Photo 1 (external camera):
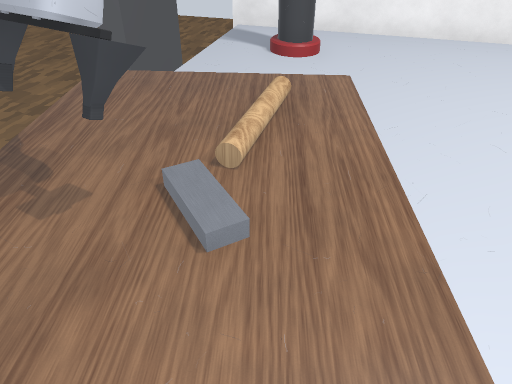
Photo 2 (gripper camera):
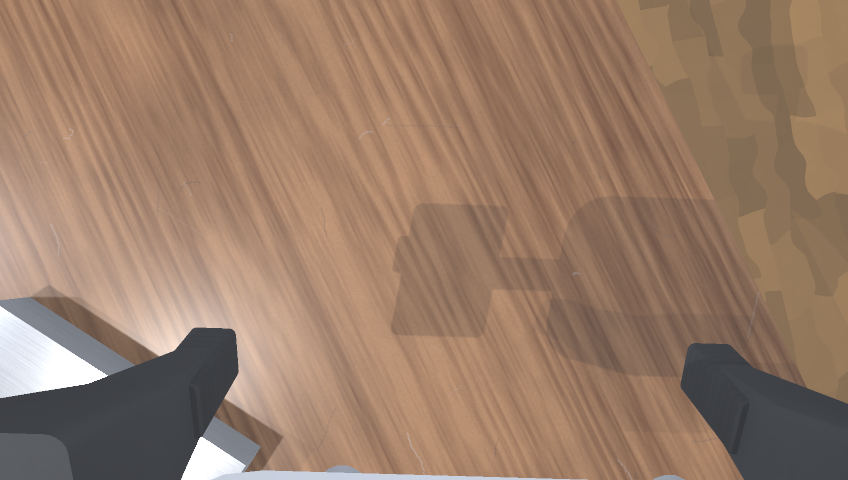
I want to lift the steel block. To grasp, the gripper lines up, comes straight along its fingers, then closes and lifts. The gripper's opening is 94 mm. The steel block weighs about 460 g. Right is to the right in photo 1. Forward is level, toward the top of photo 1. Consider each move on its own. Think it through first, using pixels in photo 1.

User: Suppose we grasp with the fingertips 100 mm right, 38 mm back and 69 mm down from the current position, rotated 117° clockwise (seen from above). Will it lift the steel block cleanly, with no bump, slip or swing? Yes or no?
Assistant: Open fingertips: [119, 230] and [232, 189]
Their height above the table: 11 mm
Way in: clear.
The fingers overlap it by 8 mm from their tips.
Width at the pads: 34 mm
Once gripped, the pads press on it head-on.
Weight: about 460 g
Center of mass: [202, 200]
The pads can hold that.
Answer: Yes

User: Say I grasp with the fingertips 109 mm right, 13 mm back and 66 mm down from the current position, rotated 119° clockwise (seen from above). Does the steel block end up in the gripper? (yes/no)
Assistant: Open fingertips: [138, 204] and [244, 171]
Their height above the table: 14 mm
Way in: clear.
The fingers overlap it by 5 mm from their tips.
Width at the pads: 34 mm
Once gripped, the pads press on it head-on.
Weight: about 460 g
Center of mass: [202, 200]
The pads can hold that.
Answer: yes
